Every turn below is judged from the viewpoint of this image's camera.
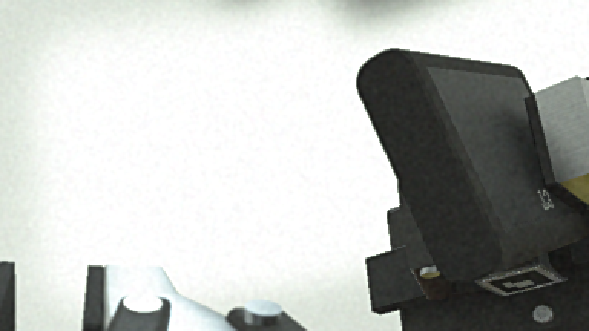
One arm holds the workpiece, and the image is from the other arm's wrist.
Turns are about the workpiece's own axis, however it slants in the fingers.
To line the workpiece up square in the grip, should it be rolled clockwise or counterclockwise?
Clockwise
